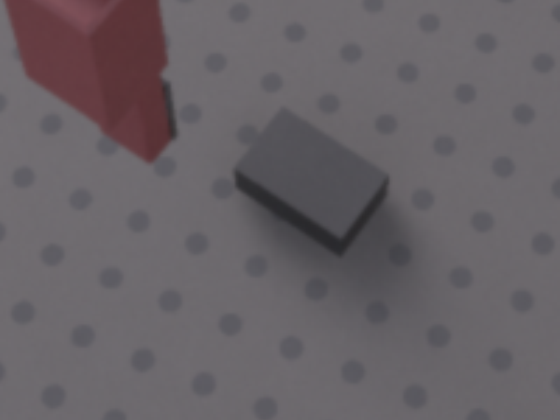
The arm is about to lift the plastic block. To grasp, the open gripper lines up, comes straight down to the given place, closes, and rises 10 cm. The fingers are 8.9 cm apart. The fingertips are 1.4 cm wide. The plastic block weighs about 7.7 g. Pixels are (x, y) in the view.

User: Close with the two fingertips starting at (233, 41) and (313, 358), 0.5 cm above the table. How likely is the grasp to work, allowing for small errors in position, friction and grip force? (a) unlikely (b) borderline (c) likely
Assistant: b
